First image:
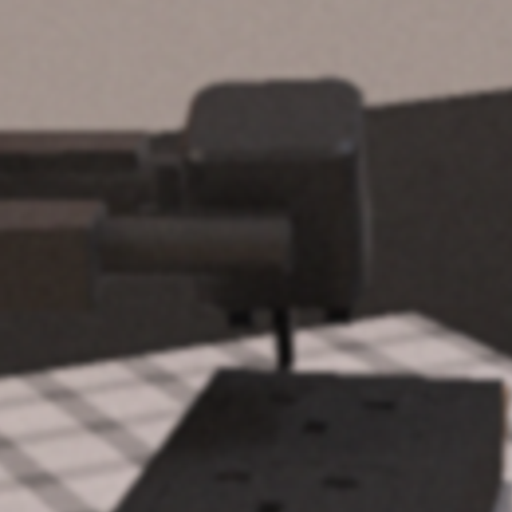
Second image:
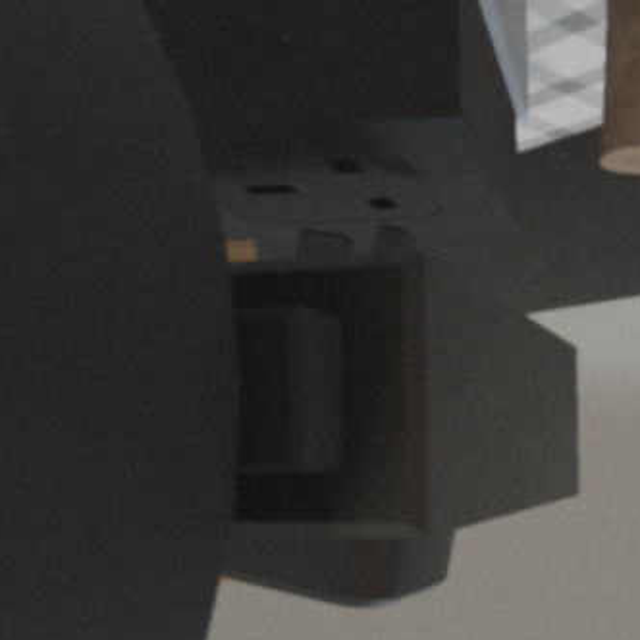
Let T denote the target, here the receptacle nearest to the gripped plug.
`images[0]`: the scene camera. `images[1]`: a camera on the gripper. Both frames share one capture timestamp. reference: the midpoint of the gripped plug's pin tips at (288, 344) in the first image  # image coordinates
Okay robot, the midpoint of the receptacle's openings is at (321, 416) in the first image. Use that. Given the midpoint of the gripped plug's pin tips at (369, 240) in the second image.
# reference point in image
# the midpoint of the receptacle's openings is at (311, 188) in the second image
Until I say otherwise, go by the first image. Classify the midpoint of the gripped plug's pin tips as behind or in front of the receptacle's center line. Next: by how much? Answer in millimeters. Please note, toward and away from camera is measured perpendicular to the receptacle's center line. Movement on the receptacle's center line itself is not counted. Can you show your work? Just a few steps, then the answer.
The first image: tip at (288, 344), receptacle at (321, 416)
The second image: tip at (369, 240), receptacle at (311, 188)
Let g be the gap along the axis, d the offset away from the first image's camera, and s the offset to the right in the first image
s ≈ -7.0 mm
In the first image it looks 15.9 mm out along the axis: 0.95 g + 0.32 d = 15.9
In the second image it looks 9.0 mm across the axis (right is positive): 0.86 d + 0.51 s = 9.0
Solving: g = 11.8 mm, d = 14.6 mm
Answer: 14.6 mm behind
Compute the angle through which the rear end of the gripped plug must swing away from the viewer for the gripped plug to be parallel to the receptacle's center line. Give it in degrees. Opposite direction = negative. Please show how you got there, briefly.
If it were straight, the gripped plug would be seen about 73° from end-on
It's seen about 61° from end-on
Its rear end leans 73 - 61 = 12° toward the viewer, so its tip points away from the viewer
Answer: +12
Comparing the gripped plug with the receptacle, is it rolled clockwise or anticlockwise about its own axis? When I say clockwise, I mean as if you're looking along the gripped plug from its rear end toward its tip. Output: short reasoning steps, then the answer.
Across its tip, its midline runs from (225, 346) to (352, 343)
Matched to the receptacle, that would run from (226, 342) to (351, 347)
So it's rolled about 7° anticlockwise
Answer: Anticlockwise
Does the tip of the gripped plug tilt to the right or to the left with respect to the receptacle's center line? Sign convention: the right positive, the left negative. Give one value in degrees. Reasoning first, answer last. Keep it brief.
Tip at (288, 344)
50 mm back along its center line: (273, 139)
If it were straight, that would be at (283, 124)
The difference has a component of 9.4 px to the left
At about 4.64 px/mm, that's 9.4 / 4.64 = 2.0 mm
Its rear end leans asin(2.0 / 50) = 2° that way, so its tip points to the right
Answer: +2
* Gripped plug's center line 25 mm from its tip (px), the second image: (340, 388)
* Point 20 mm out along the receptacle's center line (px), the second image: (313, 301)
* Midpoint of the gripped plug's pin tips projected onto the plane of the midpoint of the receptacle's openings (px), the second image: (367, 168)
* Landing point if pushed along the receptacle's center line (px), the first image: (289, 395)
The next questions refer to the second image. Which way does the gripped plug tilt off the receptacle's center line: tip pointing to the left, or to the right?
Right
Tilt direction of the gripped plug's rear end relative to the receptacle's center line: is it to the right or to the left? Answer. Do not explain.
Left
